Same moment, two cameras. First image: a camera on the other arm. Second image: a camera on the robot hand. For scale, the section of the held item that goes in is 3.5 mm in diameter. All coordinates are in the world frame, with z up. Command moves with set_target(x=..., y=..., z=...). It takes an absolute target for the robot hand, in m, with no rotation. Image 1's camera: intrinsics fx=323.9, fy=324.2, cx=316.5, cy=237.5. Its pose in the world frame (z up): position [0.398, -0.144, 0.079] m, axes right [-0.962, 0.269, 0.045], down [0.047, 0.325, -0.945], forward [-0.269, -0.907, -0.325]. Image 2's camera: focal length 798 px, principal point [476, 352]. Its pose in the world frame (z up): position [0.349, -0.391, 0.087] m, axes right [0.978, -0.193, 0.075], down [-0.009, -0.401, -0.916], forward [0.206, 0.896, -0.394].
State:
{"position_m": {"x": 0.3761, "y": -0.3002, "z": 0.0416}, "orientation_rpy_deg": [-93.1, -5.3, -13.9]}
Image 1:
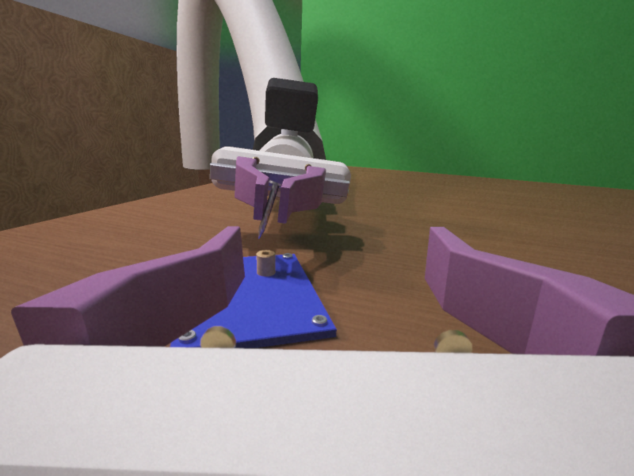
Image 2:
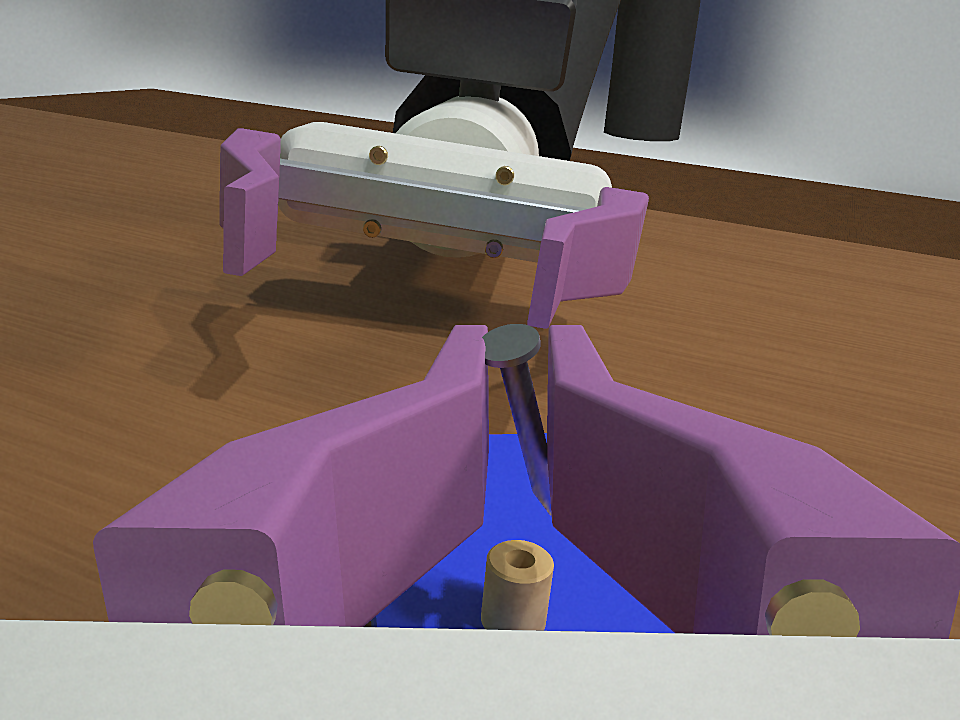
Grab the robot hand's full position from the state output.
{"x": 0.3761, "y": -0.3002, "z": 0.0416}
